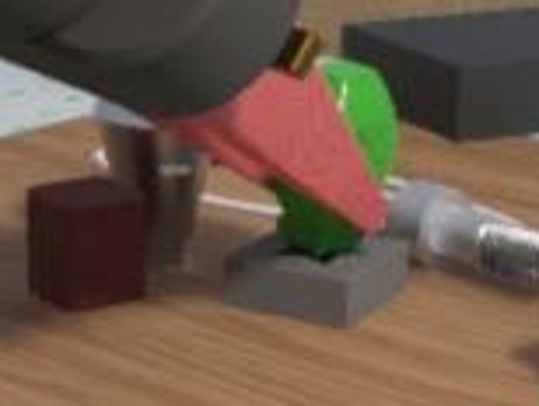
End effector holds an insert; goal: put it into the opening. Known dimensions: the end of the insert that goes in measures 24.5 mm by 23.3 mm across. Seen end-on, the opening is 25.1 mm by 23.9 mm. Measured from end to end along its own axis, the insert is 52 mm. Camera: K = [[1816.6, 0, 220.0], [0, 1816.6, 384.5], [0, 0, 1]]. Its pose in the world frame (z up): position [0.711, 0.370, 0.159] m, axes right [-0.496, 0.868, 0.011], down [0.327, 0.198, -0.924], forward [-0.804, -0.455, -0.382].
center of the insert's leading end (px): [317, 244]
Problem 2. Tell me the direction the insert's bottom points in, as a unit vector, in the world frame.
[0.00, -0.12, -0.99]
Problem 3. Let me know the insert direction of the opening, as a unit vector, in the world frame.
[0.00, 0.00, -1.00]
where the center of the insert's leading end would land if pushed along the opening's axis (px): [317, 248]
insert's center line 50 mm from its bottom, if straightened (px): [323, 70]
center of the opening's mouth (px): [317, 248]
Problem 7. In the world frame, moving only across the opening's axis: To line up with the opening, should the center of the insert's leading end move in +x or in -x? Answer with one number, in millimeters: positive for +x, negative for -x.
0.2
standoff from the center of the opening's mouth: 1.3 mm
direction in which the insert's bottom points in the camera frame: [-0.11, 0.89, 0.44]
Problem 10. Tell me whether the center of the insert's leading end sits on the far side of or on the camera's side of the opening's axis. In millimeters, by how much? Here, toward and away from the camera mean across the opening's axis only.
Unclear from this view: somewhere between 10.0 mm to the camera's side and 3.0 mm to the far side. I'd look again from closer, or from another side.
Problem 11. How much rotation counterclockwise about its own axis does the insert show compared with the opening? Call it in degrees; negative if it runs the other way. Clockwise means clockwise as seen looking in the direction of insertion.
-11
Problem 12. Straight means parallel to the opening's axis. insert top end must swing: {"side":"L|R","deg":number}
{"side":"L","deg":6}
